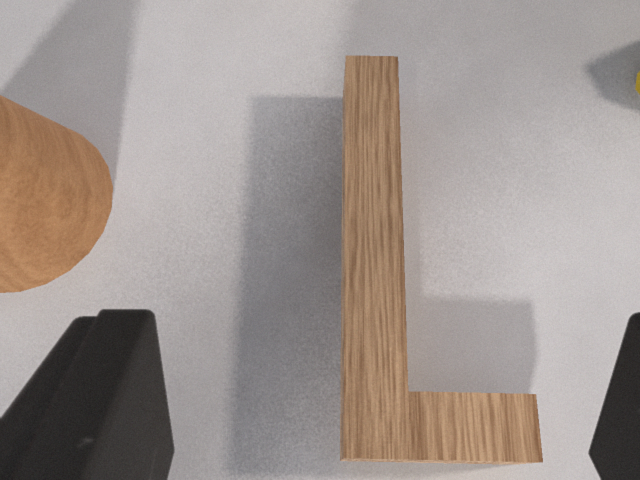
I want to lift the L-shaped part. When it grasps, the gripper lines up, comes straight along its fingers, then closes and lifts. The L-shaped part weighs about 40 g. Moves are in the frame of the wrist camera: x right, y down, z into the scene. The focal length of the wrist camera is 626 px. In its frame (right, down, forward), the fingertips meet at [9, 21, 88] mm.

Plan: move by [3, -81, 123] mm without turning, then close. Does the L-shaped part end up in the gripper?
Yes

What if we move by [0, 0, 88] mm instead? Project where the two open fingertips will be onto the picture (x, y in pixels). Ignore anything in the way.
[243, 312] and [462, 313]

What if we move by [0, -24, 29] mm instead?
[204, 220] and [534, 222]
